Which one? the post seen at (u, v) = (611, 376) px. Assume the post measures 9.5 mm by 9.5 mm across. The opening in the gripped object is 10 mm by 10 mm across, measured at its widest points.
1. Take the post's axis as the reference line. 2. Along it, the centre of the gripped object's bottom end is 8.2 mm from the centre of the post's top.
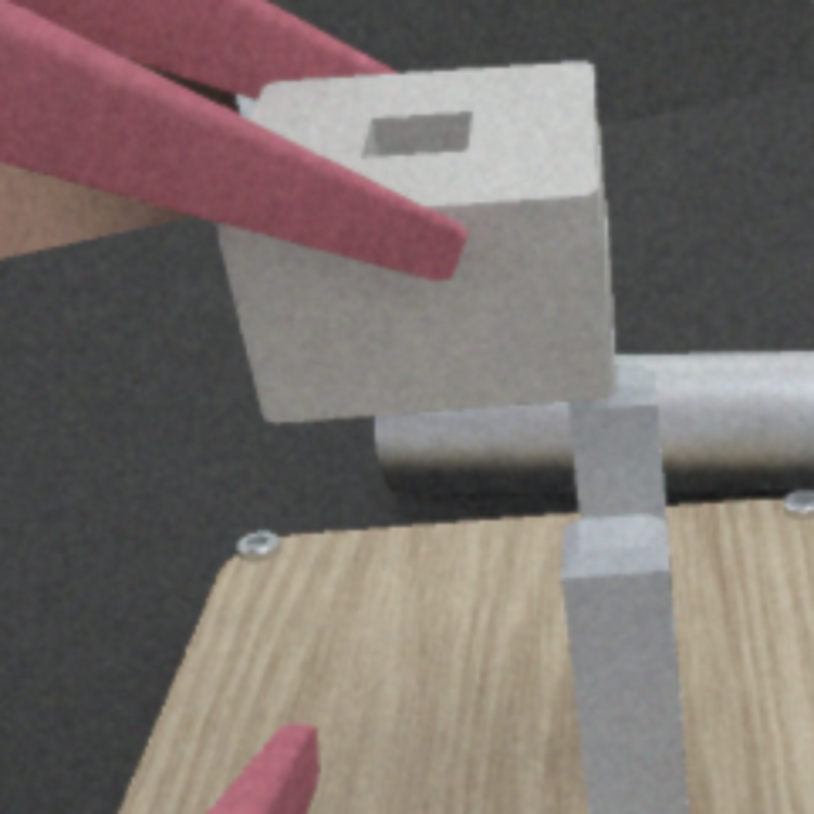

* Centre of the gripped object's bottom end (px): [450, 328]
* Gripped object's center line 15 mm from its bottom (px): [427, 192]
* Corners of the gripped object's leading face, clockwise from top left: [305, 267], [609, 245], [617, 399], [261, 426]
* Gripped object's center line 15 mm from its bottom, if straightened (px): [429, 185]
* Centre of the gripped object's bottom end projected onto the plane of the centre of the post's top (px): [460, 400]
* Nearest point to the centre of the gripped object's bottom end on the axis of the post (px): [604, 304]
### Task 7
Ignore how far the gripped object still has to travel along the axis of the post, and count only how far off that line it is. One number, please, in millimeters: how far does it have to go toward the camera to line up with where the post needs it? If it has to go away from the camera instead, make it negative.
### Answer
-2.5 mm
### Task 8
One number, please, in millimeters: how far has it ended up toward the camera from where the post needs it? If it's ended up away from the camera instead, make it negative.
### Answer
+2.5 mm
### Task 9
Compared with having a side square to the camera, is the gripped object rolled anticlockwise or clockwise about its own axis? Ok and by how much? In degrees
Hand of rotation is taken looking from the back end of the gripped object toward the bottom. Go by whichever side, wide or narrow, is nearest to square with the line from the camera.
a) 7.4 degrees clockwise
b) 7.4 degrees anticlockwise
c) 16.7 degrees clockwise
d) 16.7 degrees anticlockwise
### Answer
a
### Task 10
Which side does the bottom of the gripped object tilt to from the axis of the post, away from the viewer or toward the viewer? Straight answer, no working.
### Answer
Away
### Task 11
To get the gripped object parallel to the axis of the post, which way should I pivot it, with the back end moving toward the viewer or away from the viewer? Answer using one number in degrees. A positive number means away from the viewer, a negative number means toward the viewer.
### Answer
7.5
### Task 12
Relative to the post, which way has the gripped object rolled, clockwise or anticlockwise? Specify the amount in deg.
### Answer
0.3 degrees anticlockwise
